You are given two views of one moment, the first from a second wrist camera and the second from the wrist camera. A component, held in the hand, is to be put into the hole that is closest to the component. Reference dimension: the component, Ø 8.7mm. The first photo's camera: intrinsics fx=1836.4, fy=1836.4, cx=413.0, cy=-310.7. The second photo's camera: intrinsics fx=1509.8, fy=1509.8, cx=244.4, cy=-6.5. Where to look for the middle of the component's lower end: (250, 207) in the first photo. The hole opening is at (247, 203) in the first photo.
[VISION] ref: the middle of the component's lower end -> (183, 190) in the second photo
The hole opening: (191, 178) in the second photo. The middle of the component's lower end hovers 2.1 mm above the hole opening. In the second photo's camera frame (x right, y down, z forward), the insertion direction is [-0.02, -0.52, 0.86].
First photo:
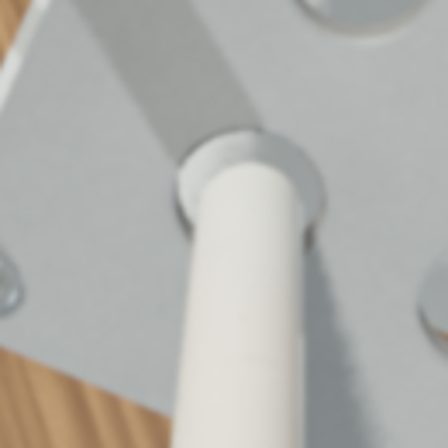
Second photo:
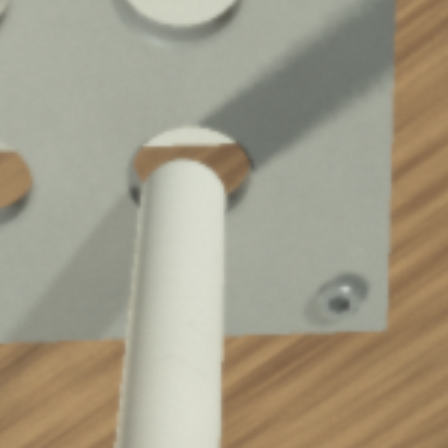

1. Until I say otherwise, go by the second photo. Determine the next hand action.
Swing the component's tail end 3° away from the viewer, pivoting on its leading end. Then slide it straight in.
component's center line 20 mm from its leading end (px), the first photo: (243, 333)
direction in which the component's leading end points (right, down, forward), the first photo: [-0.06, -0.19, 0.98]
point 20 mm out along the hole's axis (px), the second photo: (188, 311)
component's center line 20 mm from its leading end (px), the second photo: (175, 318)
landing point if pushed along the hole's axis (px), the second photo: (183, 178)
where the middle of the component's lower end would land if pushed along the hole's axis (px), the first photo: (251, 195)
